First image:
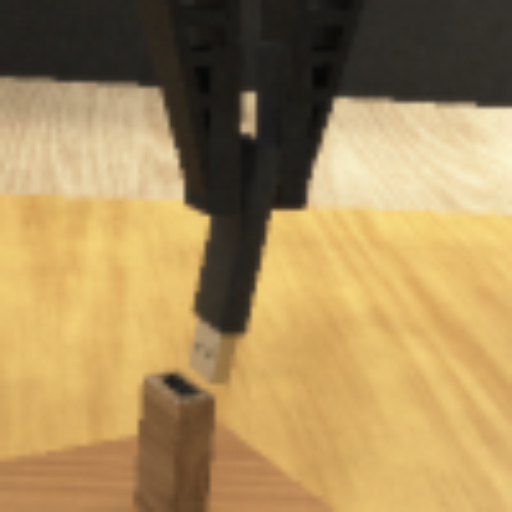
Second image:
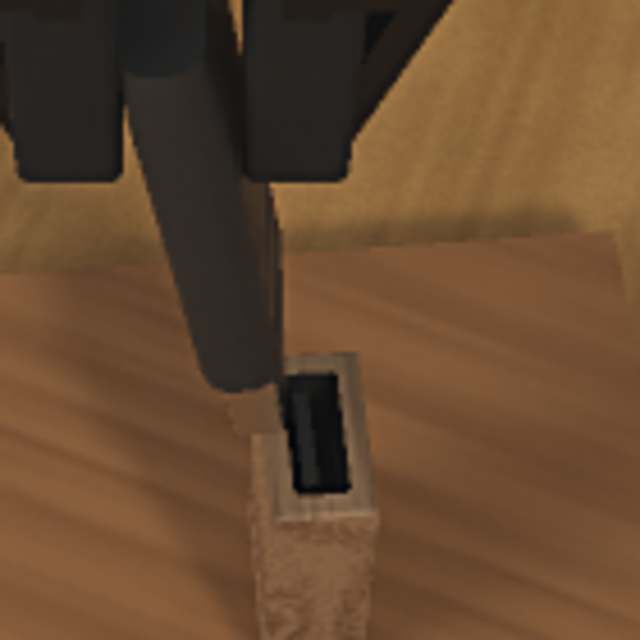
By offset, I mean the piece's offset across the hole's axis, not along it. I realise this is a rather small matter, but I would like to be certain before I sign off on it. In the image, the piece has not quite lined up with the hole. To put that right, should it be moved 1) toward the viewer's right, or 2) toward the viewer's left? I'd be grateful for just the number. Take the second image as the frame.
1
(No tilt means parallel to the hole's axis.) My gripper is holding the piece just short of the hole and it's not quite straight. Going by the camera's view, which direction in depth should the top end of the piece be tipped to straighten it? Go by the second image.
Away from the camera
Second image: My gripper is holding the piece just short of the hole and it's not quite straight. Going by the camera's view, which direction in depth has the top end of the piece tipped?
Toward the camera
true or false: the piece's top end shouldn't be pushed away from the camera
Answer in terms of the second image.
false
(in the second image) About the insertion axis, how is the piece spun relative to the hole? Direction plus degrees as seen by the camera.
CW 5°
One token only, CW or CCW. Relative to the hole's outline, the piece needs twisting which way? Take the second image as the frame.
CCW
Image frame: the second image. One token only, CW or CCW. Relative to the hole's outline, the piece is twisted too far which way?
CW
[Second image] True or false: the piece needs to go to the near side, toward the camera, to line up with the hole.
True
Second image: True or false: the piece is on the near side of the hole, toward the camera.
False
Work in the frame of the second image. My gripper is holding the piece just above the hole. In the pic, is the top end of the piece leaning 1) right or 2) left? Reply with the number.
2
